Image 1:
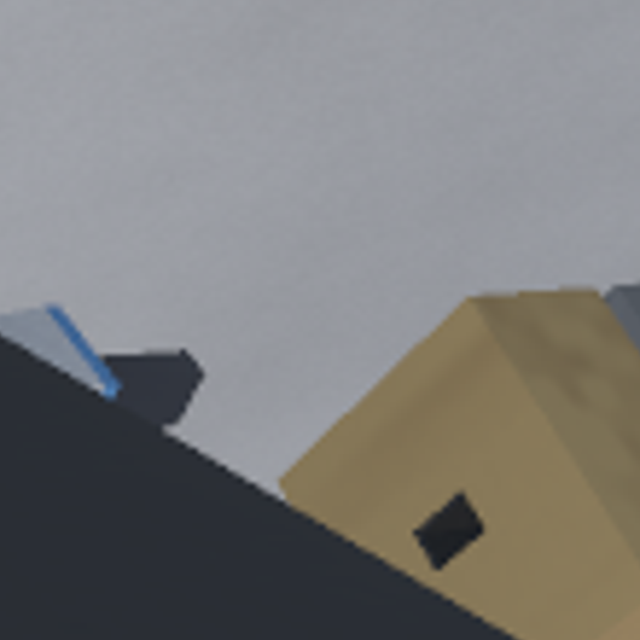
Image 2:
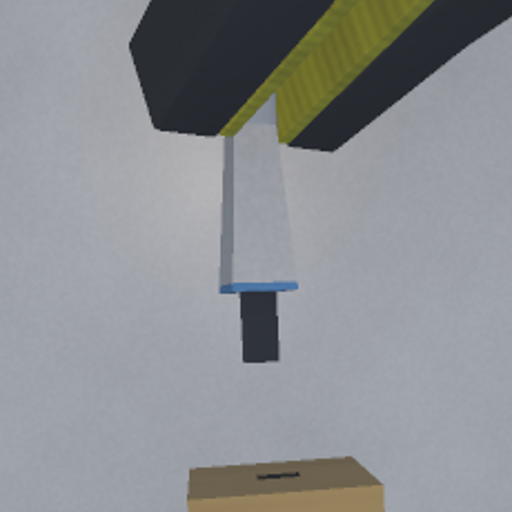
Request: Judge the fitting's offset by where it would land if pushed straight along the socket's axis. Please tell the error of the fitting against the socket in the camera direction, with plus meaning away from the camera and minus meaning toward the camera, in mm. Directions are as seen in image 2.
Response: +9.5 mm
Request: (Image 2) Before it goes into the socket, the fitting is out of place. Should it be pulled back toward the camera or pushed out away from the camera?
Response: Pulled back
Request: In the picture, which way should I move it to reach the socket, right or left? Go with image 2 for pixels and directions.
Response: right
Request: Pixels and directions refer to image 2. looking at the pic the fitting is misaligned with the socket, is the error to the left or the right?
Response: to the left
